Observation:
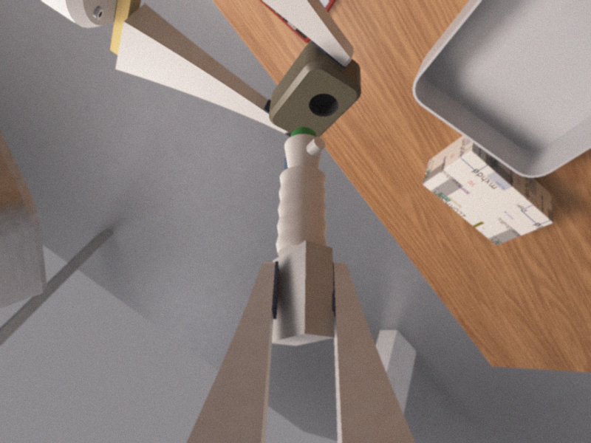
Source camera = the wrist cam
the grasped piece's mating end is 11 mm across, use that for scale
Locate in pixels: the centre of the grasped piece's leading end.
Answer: (303, 135)
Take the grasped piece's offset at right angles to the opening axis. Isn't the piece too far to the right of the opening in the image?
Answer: No
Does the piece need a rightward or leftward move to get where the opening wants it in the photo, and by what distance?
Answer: Rightward, 7.9 mm
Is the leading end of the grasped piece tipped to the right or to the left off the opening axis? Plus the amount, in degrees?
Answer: 2° left
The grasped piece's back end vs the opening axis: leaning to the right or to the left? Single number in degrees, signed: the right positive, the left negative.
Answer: 2
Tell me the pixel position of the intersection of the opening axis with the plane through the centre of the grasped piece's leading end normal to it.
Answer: (322, 136)
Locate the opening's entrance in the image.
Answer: (323, 105)
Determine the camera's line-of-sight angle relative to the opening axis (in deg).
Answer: 43
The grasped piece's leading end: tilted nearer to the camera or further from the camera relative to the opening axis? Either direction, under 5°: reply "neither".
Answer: neither
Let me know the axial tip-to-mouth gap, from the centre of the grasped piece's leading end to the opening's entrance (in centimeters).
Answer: 1.86
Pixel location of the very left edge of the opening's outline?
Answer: (310, 104)
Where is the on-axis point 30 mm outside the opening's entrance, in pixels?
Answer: (321, 157)
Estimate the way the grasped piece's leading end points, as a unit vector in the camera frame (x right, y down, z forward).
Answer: [0.02, -0.89, 0.45]
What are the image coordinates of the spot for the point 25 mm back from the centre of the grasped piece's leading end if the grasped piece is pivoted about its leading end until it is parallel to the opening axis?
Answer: (300, 183)
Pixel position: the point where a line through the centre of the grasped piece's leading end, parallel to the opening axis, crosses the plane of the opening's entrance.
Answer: (306, 104)
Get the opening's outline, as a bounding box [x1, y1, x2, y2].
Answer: [310, 94, 337, 115]
